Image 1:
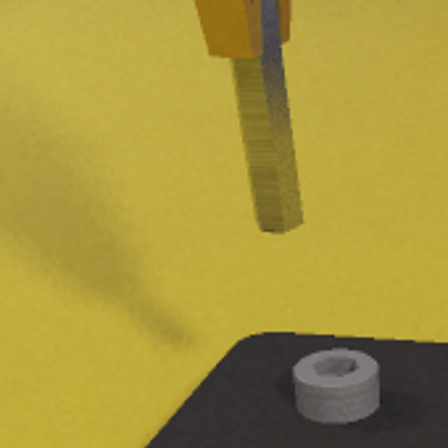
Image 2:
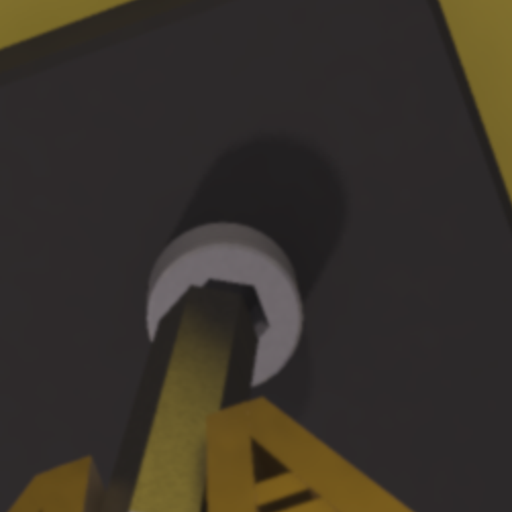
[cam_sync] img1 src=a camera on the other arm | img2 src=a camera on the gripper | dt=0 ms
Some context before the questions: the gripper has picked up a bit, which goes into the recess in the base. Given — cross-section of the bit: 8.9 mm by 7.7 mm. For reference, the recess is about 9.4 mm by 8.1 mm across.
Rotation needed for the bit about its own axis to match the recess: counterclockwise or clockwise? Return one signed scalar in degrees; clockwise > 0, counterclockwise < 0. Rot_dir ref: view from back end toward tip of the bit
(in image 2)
0
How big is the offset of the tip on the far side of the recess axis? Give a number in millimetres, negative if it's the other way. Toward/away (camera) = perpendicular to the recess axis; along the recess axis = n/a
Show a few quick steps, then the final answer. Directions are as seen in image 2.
Image 2: tip at (209, 328), recess at (225, 319)
Image 1: tip at (279, 224), recess at (335, 366)
Let g be the gap along the axis, d the offset away from image 2's camera, and s the offset to the right in image 2
s ≈ -1.6 mm
In image 2 it looks 0.7 mm out along the axis: 0.32 g + 0.95 d + 0.01 s = 0.7
In image 1 it looks 25.4 mm out along the axis: 0.9 g - 0.24 d + 0.36 s = 25.4
Solving: g = 26.7 mm, d = -8.2 mm
Answer: -8.2
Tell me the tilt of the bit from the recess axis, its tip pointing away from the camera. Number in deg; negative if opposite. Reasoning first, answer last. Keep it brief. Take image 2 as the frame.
Tip at (209, 328)
30 mm back along its center line: (174, 479)
If it were straight, that would be at (217, 465)
The difference has a component of 11.9 px away from the camera
At about 13.04 px/mm, that's 11.9 / 13.04 = 0.9 mm
Its back end leans asin(0.9 / 30) = 2° that way, so its tip points toward the camera
Answer: -2
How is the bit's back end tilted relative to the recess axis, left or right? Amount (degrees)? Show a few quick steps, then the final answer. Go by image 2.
Tip at (209, 328)
30 mm back along its center line: (174, 479)
If it were straight, that would be at (217, 465)
The difference has a component of 44.1 px left
At about 13.83 px/mm, that's 44.1 / 13.83 = 3.2 mm
Its back end leans asin(3.2 / 30) = 6° that way, so its tip points right
Answer: Left, 6°
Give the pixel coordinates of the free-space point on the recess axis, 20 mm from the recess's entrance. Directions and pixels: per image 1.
(327, 264)
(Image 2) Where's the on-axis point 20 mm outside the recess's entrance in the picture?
(231, 389)
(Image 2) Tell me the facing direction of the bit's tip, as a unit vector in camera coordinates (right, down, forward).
[0.11, -0.20, 0.97]
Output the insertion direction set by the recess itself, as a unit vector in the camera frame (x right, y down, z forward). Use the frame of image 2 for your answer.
[0.00, -0.16, 0.99]
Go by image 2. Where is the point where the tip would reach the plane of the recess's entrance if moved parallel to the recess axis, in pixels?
(204, 242)
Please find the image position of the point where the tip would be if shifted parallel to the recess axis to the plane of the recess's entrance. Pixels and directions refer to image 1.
(293, 361)
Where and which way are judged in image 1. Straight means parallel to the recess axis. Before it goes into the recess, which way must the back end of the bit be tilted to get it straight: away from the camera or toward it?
The back end must be tilted 6° away from the camera.
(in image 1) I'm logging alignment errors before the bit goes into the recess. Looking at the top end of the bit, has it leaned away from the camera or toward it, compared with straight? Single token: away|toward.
toward
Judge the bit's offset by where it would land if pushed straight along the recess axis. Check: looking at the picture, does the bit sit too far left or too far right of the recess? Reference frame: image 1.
Too far left
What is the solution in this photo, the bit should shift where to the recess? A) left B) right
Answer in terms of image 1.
B
